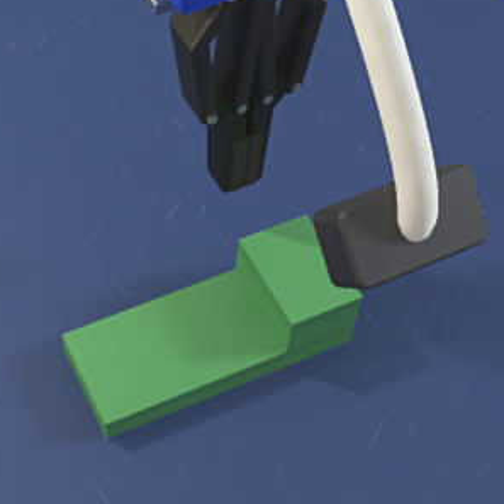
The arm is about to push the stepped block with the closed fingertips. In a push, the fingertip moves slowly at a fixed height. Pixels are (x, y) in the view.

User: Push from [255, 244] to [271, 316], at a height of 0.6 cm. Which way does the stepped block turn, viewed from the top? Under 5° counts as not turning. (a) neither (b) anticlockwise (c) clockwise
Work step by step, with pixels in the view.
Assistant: In the view, it goes mostly down.
The center of mass is at [235, 320]. Projected to the push's height, it's at [234, 329].
The push's line passes right of the center of mass.
Pushing down, right of the center of mass, turns it clockwise.
Answer: c
